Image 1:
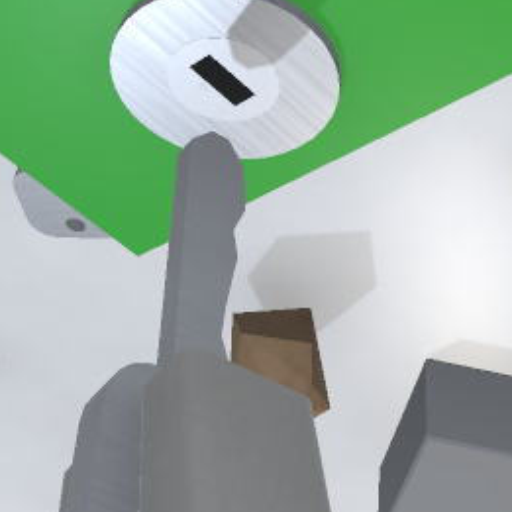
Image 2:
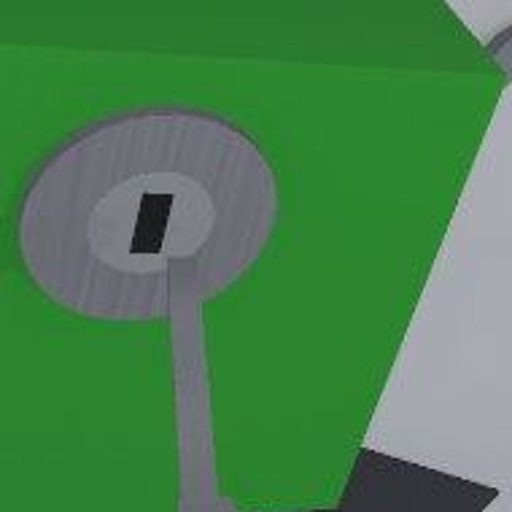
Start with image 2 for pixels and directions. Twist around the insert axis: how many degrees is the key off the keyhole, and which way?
12.5°, counterclockwise
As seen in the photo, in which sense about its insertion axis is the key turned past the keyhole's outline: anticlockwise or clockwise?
anticlockwise
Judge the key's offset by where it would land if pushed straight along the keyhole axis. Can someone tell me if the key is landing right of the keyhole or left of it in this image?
It's landing right of it.
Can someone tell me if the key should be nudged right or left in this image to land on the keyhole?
It should be nudged left.
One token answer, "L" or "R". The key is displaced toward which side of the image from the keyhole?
R
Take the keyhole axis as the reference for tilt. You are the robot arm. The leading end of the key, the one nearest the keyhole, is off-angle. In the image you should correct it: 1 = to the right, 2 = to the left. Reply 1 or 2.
2
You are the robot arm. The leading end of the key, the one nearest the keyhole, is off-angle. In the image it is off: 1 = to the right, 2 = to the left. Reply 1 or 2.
1
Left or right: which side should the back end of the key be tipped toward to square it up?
Right
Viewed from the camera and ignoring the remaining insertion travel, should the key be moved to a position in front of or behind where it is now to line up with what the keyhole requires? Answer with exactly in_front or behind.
behind
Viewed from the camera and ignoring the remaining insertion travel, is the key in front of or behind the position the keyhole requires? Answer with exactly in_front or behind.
in_front
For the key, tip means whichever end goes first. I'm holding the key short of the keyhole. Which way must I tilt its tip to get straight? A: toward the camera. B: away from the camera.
A
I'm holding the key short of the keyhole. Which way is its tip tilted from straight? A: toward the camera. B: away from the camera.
B
